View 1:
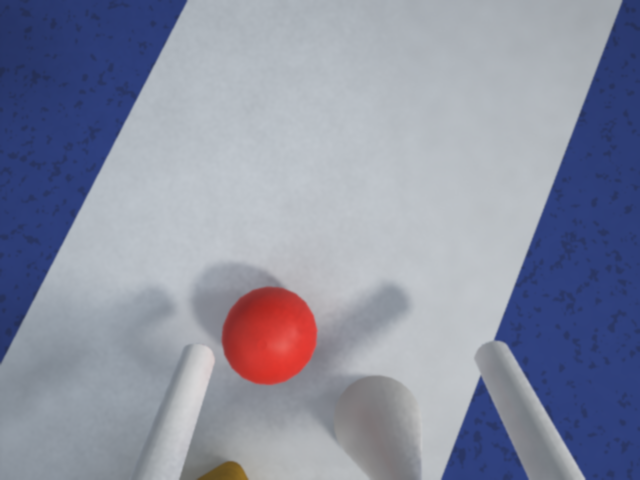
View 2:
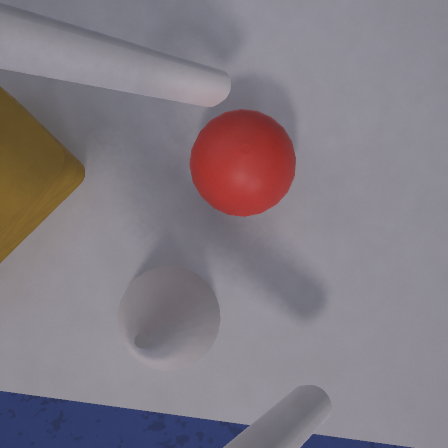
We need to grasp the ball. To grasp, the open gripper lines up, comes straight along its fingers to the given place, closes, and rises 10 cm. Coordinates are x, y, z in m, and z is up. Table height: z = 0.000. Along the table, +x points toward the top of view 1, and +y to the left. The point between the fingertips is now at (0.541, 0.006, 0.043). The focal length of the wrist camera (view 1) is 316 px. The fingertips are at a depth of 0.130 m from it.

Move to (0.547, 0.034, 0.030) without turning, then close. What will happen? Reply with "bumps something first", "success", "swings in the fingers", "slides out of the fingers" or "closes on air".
success

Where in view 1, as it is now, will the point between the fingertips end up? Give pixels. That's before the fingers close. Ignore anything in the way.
(280, 332)
